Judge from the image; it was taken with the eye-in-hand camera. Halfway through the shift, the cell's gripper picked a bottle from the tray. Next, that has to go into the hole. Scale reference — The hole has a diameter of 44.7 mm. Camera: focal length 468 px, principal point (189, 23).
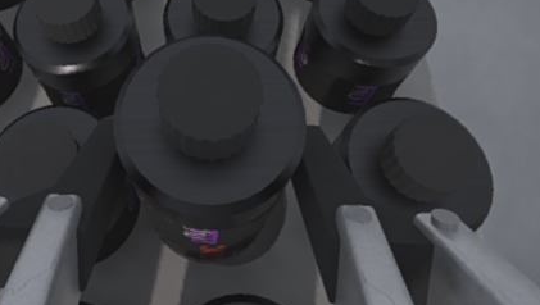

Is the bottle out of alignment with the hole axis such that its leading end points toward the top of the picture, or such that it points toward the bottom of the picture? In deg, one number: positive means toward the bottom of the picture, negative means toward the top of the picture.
1

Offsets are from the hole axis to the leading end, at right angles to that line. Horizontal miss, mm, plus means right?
-7.0 mm

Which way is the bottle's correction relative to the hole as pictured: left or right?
Right
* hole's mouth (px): (226, 198)
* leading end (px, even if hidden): (207, 198)
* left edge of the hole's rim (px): (166, 198)
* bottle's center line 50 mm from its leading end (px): (208, 155)
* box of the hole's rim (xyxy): [166, 140, 287, 265]
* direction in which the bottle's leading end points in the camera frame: [0.03, 0.55, 0.84]

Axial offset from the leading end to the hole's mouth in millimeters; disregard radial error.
Hard to tell from nearly end-on: probably 0 to 9 mm. A side view would help.
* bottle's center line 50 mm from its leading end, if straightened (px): (209, 158)
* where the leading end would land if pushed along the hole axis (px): (207, 199)
